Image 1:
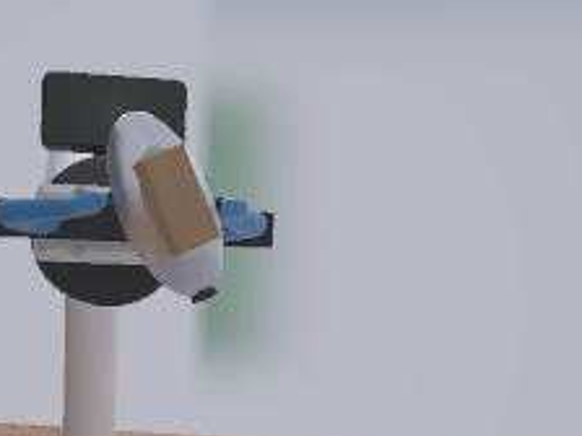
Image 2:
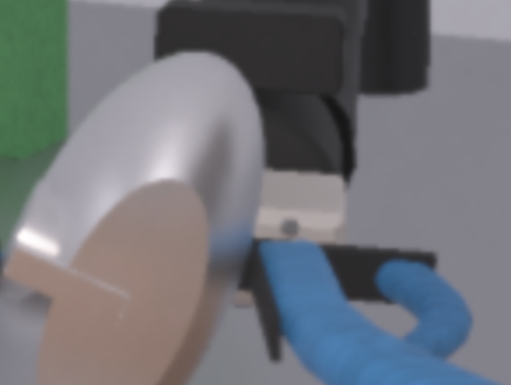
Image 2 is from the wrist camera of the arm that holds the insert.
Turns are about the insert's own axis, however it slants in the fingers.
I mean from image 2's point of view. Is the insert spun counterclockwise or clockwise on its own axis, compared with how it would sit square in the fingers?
Clockwise

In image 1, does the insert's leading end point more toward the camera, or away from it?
Toward

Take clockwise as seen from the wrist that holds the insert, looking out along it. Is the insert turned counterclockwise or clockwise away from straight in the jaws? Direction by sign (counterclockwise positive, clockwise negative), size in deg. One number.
-25

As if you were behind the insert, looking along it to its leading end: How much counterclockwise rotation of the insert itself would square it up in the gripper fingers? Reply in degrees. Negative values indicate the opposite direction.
25
